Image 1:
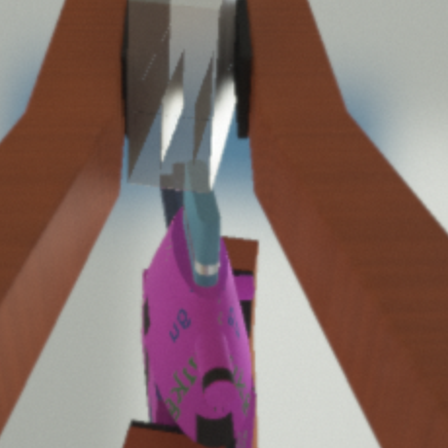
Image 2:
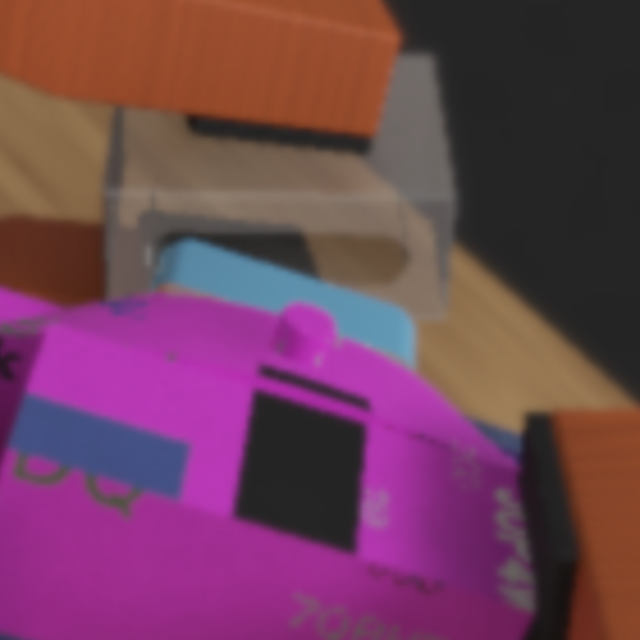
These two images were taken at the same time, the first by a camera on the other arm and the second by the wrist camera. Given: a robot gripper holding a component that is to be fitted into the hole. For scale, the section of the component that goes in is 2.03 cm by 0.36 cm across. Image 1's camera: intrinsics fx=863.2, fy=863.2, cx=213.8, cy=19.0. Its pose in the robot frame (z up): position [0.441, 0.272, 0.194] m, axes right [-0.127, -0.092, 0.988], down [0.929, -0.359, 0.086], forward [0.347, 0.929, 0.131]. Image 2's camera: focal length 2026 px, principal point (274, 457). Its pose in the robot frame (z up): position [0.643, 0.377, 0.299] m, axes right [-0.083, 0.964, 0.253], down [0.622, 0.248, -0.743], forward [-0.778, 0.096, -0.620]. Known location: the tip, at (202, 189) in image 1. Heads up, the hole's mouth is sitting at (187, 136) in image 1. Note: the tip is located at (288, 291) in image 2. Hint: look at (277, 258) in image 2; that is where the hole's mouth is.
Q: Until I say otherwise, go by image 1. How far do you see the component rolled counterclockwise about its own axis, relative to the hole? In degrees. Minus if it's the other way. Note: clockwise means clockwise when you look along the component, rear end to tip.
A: -17

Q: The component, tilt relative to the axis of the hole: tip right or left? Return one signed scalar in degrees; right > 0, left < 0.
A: 1

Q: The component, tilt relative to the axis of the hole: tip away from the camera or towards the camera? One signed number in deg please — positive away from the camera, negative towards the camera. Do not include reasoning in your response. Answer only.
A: 5

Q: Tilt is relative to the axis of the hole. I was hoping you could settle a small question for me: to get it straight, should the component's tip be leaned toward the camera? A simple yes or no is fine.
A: Yes

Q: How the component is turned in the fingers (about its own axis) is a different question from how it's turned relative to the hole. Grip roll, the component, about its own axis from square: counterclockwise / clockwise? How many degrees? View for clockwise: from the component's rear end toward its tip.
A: 17 degrees clockwise
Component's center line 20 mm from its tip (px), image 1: (196, 294)
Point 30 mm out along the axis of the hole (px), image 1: (181, 288)
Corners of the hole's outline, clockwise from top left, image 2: (147, 231), (408, 235), (404, 285), (148, 282)
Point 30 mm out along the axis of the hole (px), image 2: (279, 469)
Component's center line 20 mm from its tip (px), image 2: (265, 437)
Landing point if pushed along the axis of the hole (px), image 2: (287, 229)
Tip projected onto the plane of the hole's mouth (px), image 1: (205, 135)
